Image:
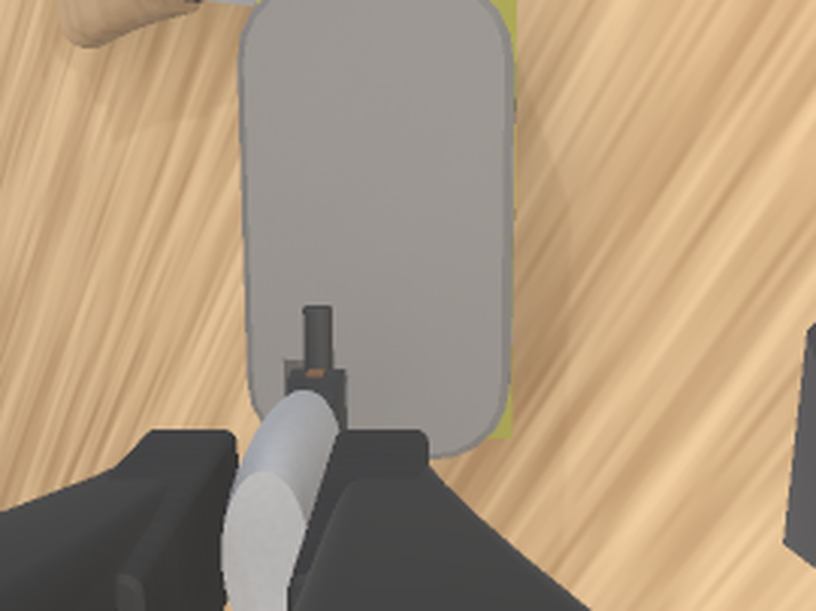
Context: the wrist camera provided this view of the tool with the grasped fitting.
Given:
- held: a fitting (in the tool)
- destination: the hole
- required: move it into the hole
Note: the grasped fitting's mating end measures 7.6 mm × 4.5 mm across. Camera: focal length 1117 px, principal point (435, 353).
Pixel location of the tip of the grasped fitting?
(334, 400)
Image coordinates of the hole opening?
(302, 387)
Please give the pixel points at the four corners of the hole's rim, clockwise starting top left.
(283, 359), (320, 359), (321, 416), (284, 415)
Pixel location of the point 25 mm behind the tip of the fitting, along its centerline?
(314, 447)
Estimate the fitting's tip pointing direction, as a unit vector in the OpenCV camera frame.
[0.01, -0.19, 0.98]
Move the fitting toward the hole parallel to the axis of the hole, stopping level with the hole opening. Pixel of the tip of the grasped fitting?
(340, 391)
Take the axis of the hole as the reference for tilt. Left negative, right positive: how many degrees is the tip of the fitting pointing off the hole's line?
-4°
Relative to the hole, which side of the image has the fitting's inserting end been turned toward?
Left
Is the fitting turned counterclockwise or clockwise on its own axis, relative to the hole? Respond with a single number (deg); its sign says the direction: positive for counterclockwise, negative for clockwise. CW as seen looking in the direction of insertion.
0
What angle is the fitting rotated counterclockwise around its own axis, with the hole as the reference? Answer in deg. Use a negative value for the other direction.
0
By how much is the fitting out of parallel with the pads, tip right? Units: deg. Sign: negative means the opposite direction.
1
